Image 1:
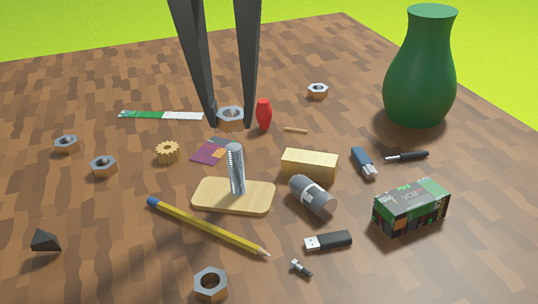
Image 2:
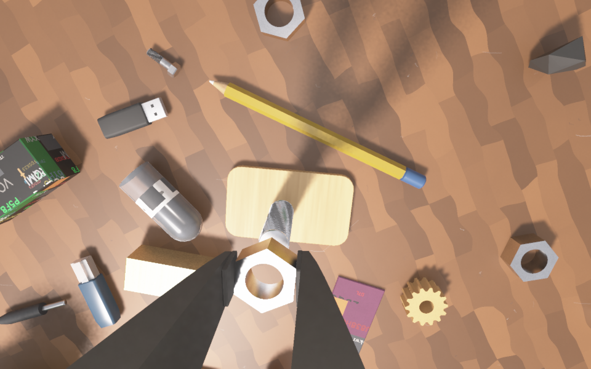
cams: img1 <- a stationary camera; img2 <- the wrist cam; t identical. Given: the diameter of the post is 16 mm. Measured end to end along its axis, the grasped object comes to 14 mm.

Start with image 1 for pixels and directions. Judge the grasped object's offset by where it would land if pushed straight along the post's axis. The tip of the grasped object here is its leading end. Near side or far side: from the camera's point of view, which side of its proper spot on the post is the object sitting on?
Far side
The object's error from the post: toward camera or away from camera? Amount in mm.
Away from camera, 2.2 mm.
